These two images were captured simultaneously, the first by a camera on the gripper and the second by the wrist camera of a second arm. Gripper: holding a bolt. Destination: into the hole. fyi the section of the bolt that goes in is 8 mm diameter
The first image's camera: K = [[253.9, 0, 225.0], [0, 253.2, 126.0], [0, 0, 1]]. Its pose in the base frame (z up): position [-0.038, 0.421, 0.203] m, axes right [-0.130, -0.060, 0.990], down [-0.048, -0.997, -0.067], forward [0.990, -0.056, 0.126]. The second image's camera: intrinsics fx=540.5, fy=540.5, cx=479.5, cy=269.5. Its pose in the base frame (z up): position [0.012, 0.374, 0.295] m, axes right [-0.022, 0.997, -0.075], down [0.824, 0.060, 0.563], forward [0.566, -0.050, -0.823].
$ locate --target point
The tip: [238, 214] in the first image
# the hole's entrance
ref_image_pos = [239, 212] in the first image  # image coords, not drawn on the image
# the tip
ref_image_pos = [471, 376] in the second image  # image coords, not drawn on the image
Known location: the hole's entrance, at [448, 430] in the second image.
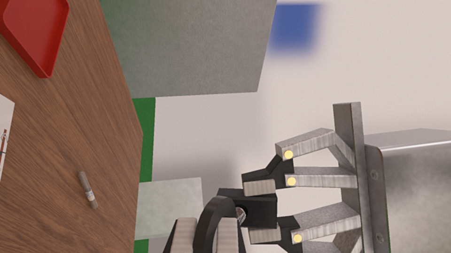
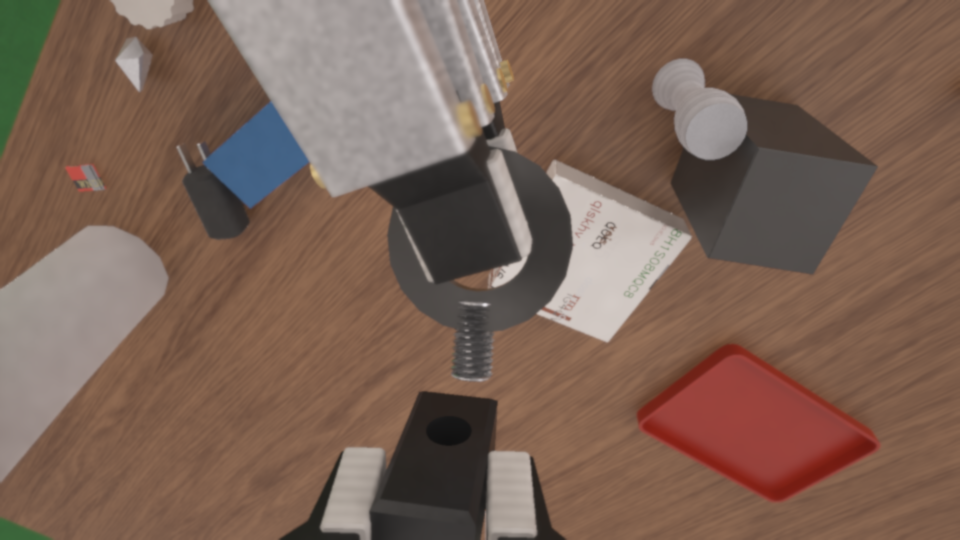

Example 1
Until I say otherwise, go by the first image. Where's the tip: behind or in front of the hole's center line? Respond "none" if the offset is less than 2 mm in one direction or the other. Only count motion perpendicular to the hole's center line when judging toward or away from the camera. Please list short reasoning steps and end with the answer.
The first image: tip at [238, 214], hole at [239, 212]
The second image: tip at [471, 376], hole at [448, 430]
Let g be the gap along the axis, d the offset away from the first image's camera, and s the offset to the right in the first image
s ≈ -0.6 mm
In the first image it looks 1.2 mm out along the axis: 0.38 g + 0.93 d + 0.01 s = 1.2
In the second image it looks 9.8 mm out along the axis: 0.78 g + 0.15 d - 0.61 s = 9.8
Solving: g = 12.9 mm, d = -4.0 mm
=> In front
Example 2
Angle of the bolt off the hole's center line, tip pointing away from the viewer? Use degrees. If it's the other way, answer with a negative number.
-2
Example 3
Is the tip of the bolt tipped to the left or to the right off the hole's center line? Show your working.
Tip at [238, 214]
30 mm back along its center line: [212, 243]
If it were straight, that would be at [235, 245]
The difference has a component of 23.6 px to the left
At about 2.54 px/mm, that's 23.6 / 2.54 = 9.3 mm
Its tail end leans asin(9.3 / 30) = 18° that way, so its tip points to the right
=> Right
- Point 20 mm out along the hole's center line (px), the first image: [238, 228]
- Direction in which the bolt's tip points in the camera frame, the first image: [0.39, -0.07, 0.92]
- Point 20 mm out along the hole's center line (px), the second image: [450, 341]
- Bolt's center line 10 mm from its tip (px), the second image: [474, 323]
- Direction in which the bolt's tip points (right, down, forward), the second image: [-0.07, 1.00, 0.07]
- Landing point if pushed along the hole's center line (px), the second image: [469, 431]
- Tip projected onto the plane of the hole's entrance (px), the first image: [239, 205]
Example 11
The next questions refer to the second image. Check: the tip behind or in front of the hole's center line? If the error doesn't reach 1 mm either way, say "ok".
ok
